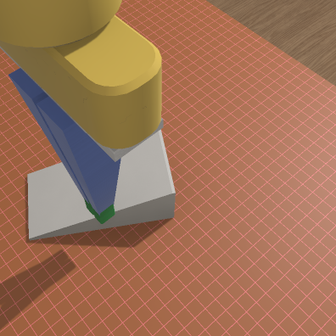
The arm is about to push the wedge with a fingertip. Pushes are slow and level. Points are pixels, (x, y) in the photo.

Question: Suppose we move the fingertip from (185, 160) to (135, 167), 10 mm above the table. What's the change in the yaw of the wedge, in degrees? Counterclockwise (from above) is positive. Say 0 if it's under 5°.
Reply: 20
